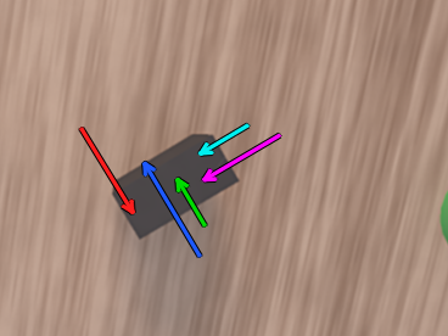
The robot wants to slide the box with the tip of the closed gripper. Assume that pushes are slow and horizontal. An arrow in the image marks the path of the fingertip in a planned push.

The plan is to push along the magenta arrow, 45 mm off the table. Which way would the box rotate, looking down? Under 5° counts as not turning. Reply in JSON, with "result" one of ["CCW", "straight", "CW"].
{"result": "CW"}
